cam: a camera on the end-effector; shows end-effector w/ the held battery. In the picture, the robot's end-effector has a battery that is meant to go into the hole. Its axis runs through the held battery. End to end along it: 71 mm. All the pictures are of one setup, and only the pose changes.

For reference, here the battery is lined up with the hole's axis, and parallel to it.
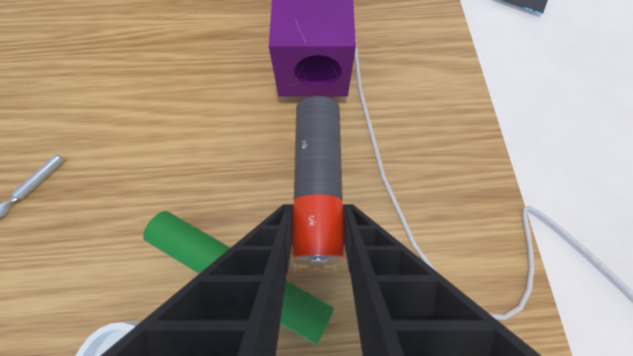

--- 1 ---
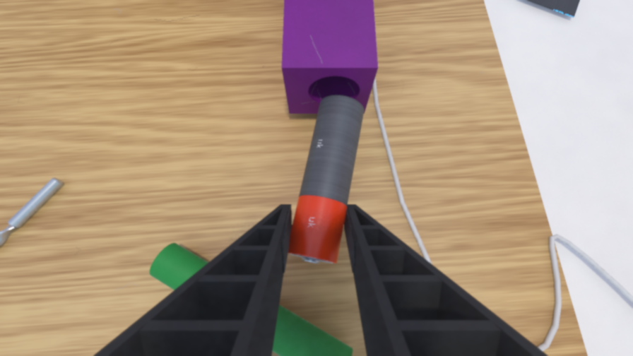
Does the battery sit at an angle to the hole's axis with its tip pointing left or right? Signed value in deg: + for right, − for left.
12
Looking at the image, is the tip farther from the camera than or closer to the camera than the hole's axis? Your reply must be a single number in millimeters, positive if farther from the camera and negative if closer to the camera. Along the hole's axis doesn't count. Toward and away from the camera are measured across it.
3.9
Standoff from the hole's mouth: 6.0 mm

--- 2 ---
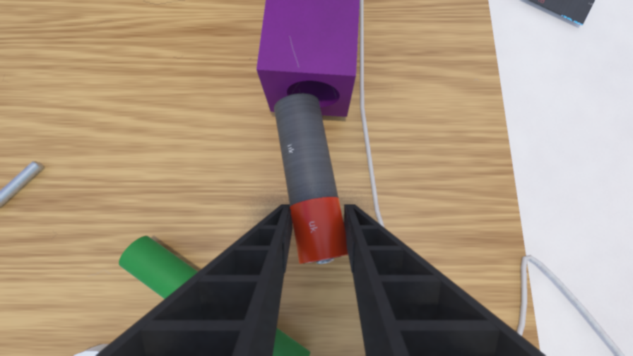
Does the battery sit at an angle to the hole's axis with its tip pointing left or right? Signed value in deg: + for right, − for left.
-15
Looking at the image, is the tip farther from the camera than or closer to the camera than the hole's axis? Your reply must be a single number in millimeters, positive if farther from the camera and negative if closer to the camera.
5.0
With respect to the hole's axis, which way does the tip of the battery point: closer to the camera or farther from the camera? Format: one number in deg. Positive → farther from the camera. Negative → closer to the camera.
2
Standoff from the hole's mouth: 3.3 mm

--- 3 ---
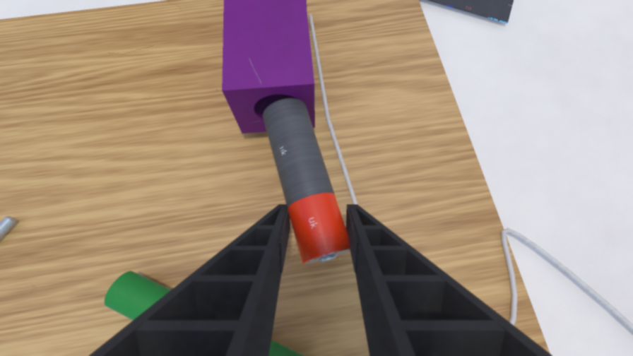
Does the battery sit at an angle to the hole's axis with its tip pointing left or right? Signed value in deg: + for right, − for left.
-11
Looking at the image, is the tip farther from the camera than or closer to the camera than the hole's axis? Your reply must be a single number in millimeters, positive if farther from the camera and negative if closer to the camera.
-1.0
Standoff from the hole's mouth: 2.0 mm

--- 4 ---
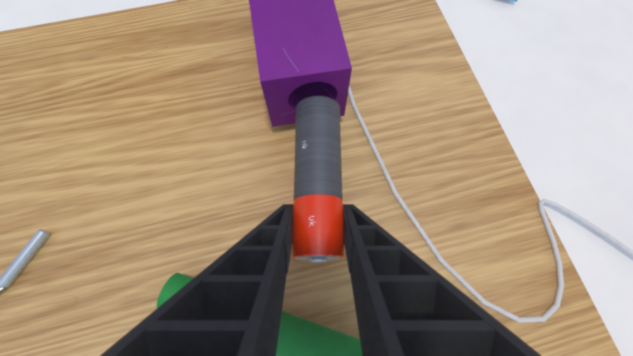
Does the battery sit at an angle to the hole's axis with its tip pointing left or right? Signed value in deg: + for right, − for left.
10
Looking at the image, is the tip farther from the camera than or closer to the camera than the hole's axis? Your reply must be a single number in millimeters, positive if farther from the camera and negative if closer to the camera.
2.6
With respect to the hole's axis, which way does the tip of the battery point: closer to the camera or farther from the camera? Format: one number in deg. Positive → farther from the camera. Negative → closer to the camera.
1
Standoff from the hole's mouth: 4.6 mm

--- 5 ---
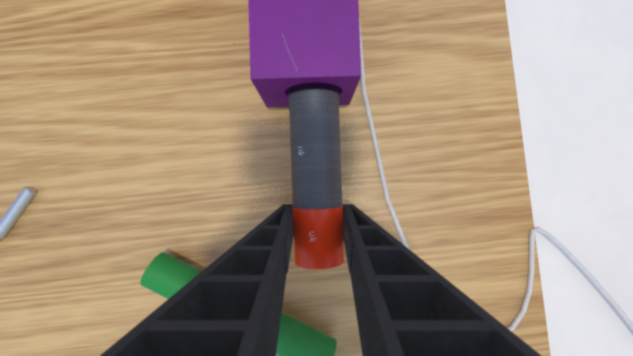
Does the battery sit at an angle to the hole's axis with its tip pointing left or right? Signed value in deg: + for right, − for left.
0
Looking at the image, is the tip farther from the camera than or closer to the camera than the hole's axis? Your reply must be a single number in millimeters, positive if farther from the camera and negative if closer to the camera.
2.1
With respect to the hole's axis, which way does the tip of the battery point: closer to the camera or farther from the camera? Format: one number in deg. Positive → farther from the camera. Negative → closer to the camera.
-3
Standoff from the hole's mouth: 0.6 mm

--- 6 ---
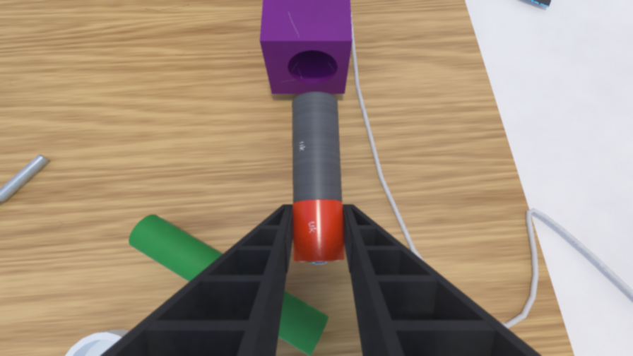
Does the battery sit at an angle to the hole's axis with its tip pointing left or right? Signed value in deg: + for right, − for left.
-2
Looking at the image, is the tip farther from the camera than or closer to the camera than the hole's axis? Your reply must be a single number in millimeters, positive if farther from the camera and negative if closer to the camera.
-0.2
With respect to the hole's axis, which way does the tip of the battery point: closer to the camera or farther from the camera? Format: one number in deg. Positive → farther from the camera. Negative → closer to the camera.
-7
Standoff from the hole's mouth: 19.1 mm

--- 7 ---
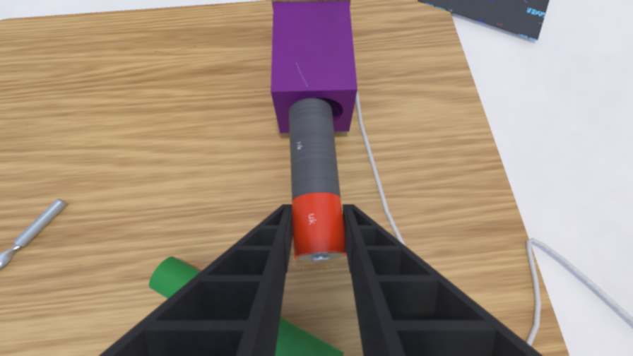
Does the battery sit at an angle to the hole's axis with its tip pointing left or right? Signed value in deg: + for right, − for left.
-2
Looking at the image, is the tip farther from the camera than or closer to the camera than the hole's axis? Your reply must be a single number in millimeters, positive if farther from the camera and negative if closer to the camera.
-5.0
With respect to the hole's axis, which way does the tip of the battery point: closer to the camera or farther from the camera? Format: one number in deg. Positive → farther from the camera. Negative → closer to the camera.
2
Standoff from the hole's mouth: 2.8 mm
